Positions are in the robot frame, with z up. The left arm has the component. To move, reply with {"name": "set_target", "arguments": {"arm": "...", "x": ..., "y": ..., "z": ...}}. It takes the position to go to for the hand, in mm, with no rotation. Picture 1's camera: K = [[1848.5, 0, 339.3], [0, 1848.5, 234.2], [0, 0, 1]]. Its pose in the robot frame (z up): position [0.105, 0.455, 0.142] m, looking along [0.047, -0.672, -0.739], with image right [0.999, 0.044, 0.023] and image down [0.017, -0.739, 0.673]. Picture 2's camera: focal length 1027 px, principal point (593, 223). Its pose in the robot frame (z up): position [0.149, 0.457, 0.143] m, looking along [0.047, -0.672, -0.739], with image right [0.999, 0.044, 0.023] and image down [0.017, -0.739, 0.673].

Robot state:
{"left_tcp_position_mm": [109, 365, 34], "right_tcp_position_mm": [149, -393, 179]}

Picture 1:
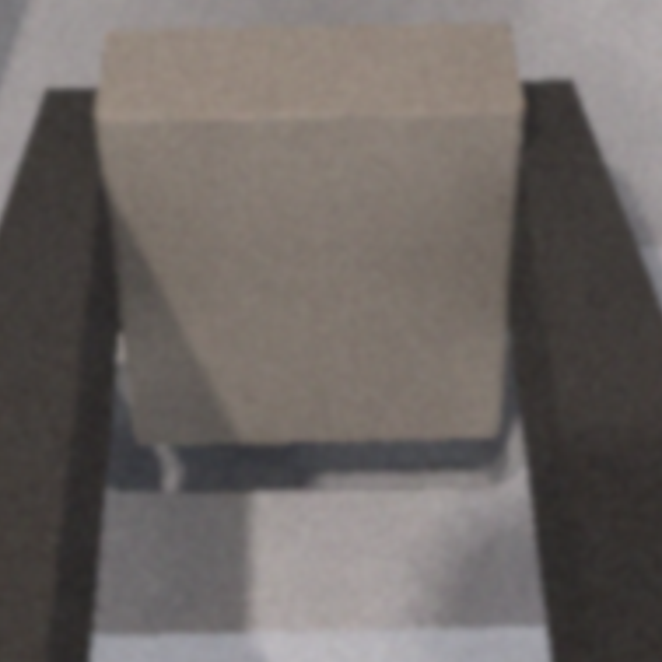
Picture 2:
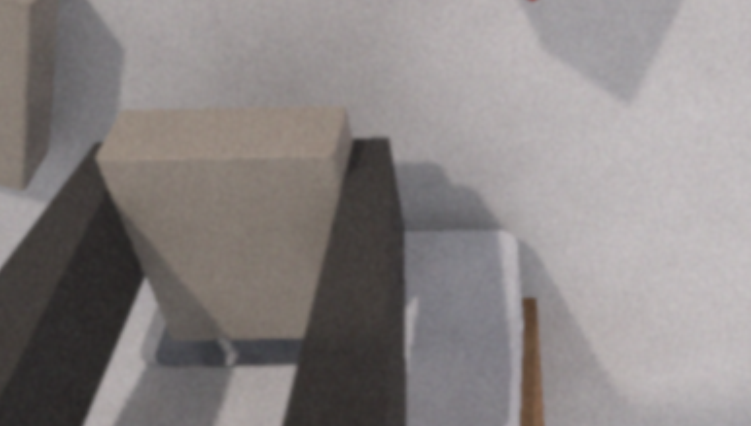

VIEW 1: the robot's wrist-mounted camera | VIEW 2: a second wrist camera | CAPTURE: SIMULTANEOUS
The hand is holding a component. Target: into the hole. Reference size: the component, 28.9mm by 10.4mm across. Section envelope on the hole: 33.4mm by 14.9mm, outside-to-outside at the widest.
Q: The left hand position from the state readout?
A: [109, 365, 34]
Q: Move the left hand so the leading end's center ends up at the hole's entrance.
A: {"name": "set_target", "arguments": {"arm": "left", "x": 108, "y": 363, "z": 33}}
